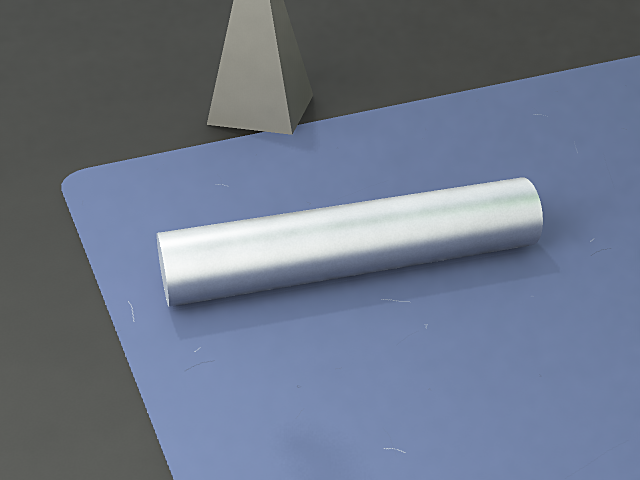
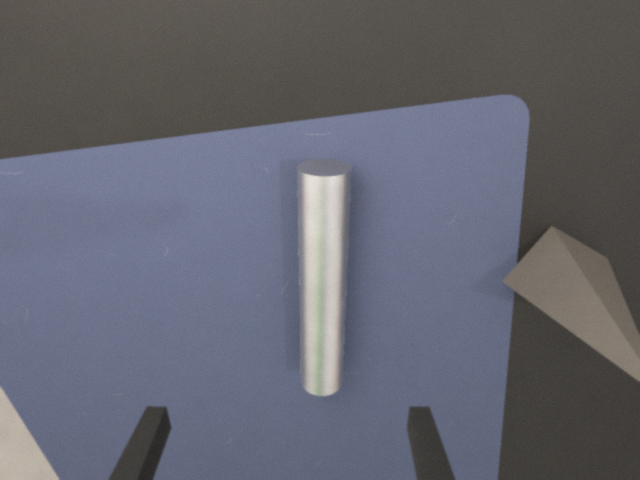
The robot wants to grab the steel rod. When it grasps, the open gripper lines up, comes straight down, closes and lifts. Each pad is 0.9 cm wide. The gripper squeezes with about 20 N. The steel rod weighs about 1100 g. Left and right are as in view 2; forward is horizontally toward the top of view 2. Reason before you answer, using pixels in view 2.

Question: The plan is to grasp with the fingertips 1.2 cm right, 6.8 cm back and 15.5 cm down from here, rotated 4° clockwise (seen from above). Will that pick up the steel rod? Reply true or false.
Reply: Open fingertips: [275, 293] and [377, 299]
Their height above the table: 3.0 cm
Way in: clear.
The fingers overlap it by 0.3 cm from their tips.
They meet a corner or a slope.
That's too steep for friction to hold.
Answer: false
